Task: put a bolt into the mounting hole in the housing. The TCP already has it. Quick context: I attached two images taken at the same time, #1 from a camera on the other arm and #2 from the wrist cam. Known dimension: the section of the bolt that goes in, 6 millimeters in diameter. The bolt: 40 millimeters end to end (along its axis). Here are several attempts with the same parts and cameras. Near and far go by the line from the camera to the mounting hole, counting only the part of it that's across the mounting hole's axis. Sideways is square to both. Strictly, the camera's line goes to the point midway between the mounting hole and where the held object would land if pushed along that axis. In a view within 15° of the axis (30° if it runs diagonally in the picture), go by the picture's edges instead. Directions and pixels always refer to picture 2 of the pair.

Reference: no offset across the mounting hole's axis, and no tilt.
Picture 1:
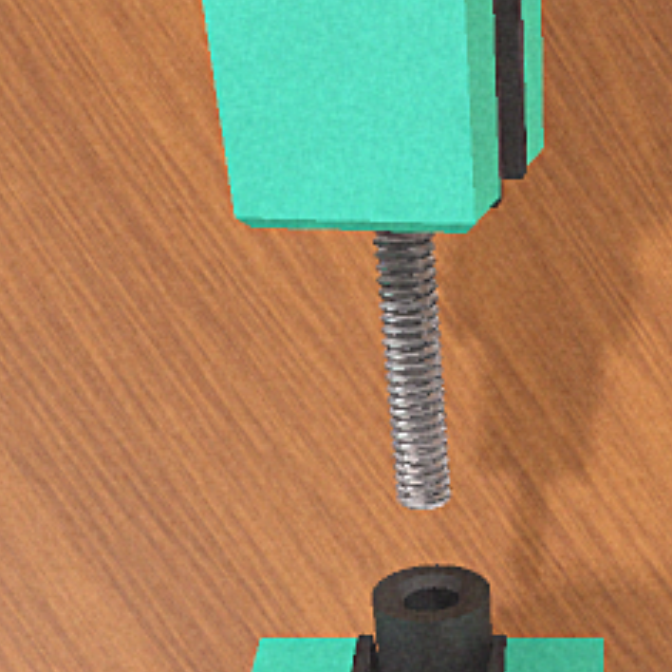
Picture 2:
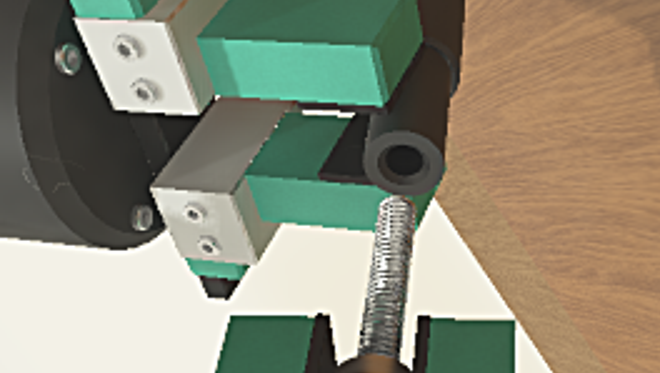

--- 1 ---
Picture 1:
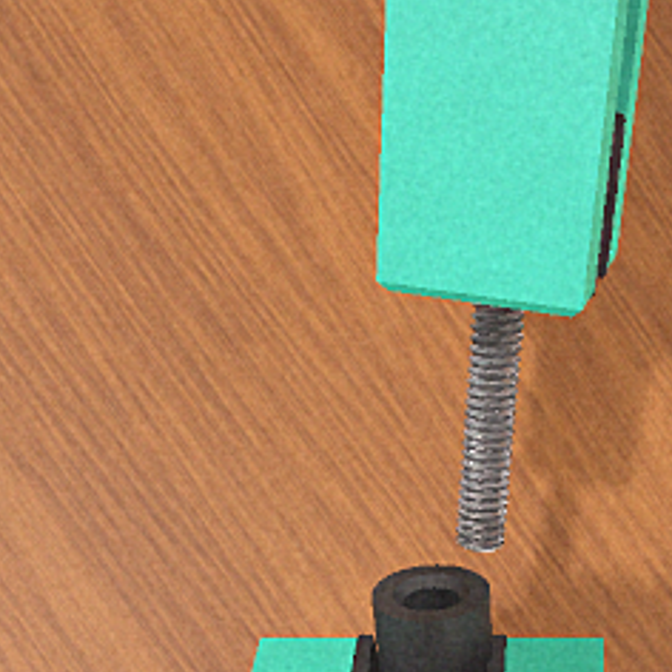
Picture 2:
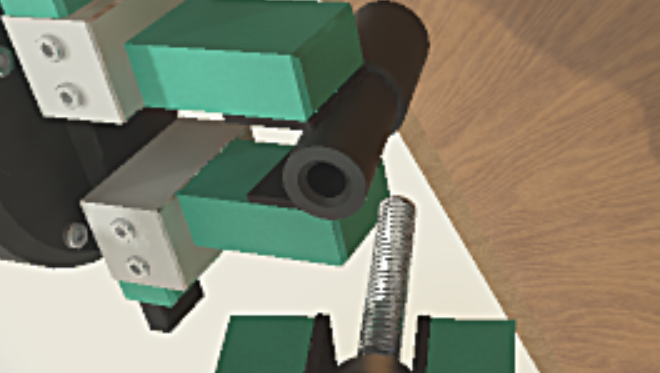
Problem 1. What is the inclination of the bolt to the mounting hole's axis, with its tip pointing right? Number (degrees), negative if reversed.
-7.2
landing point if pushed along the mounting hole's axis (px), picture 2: (398, 207)
